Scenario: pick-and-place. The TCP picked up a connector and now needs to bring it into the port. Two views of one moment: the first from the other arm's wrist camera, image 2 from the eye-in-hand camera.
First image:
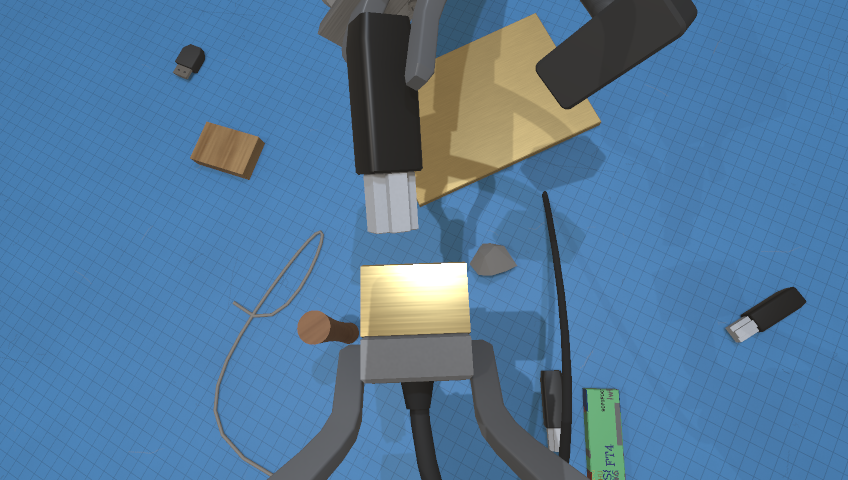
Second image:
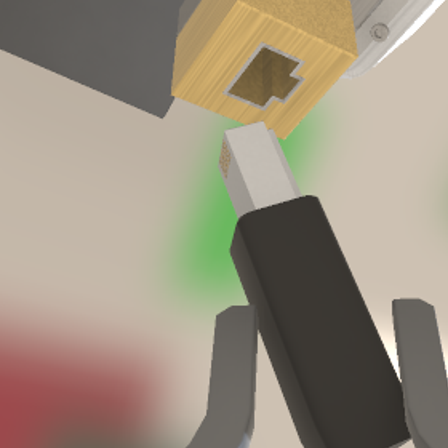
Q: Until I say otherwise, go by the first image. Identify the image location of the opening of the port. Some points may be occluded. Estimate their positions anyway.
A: [413, 274]
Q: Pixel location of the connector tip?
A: [393, 230]
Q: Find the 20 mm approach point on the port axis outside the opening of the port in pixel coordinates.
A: [411, 199]
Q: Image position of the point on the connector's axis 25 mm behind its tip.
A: [386, 133]
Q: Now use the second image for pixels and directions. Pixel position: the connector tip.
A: [239, 143]
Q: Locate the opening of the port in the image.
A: [263, 77]
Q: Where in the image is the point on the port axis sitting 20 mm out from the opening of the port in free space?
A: [264, 165]
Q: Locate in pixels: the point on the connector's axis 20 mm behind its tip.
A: [283, 250]
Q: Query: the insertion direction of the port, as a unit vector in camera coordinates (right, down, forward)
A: [-0.05, -0.72, 0.69]
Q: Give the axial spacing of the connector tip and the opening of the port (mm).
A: 12.1
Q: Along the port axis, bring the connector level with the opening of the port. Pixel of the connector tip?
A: [240, 92]
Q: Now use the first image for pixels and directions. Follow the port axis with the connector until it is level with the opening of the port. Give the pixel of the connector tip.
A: [394, 276]
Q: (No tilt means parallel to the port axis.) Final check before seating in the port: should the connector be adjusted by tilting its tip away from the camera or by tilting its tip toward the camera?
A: It should be adjusted by tilting its tip 24.5° toward the camera.
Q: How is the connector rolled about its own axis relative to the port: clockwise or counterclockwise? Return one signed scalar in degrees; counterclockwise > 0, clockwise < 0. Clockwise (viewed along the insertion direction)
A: 24.8
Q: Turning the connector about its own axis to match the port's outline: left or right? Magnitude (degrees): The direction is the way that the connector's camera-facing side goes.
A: 24.8 degrees left
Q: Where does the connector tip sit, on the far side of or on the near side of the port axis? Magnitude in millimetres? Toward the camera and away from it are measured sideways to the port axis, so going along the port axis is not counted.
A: 1.8 mm to the far side
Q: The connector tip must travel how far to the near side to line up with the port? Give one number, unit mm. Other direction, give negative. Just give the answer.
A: 1.8
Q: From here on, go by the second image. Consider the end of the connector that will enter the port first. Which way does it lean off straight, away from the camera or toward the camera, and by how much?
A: Toward the camera, 14.4°
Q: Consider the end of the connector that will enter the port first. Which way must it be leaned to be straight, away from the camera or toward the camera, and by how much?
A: Away from the camera, 14.4°
